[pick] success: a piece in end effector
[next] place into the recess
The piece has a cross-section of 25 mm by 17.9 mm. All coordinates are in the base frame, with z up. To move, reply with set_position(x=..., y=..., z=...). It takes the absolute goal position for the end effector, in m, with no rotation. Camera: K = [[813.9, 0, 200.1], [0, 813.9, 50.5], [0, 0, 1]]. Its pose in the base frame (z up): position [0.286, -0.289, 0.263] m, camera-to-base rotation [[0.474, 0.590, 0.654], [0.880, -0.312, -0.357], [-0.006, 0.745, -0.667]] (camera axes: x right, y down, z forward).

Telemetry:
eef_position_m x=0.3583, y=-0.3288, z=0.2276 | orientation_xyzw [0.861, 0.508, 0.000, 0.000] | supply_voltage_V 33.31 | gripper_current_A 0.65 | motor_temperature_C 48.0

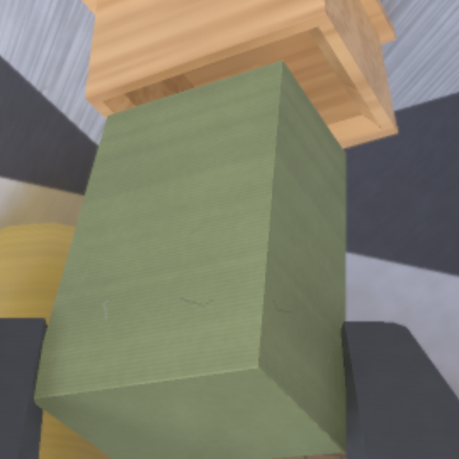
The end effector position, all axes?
x=0.3583, y=-0.3288, z=0.2276
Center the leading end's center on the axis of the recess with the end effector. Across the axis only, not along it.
set_position(x=0.3602, y=-0.3269, z=0.2276)
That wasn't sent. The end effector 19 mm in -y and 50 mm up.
set_position(x=0.3583, y=-0.3478, z=0.2776)
